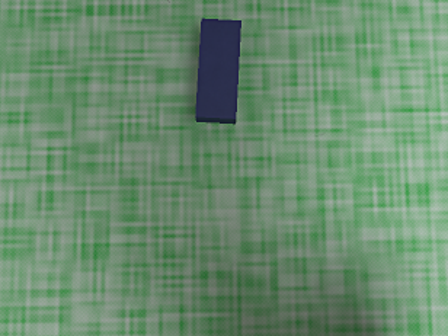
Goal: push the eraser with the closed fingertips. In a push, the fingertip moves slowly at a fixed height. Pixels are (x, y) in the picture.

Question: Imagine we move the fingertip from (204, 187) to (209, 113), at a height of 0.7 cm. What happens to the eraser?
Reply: It slides along with almost no turn.
